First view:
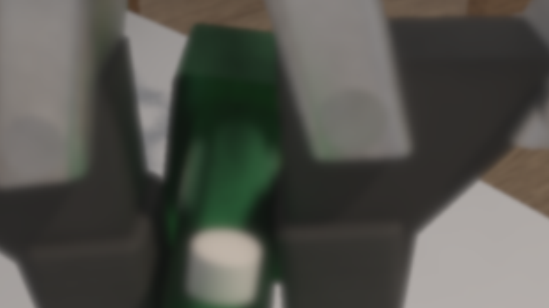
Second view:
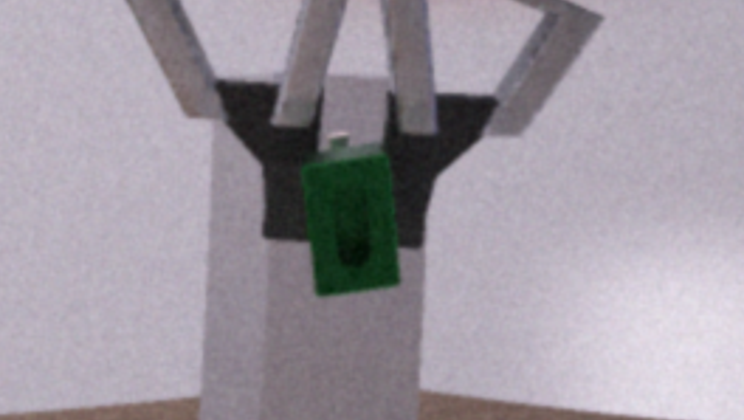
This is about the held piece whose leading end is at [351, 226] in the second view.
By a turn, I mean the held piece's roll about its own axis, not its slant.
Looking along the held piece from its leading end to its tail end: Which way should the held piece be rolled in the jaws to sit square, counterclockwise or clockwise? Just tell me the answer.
Clockwise

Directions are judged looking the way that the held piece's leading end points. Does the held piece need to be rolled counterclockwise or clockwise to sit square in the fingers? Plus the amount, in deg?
12.3° counterclockwise

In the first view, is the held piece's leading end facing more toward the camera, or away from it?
Away
